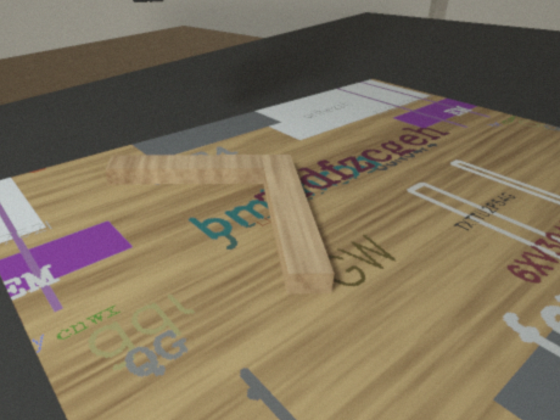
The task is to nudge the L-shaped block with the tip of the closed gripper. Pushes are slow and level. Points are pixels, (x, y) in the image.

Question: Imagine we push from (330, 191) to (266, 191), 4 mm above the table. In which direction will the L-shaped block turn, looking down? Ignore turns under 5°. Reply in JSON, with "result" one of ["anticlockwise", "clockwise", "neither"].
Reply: {"result": "neither"}
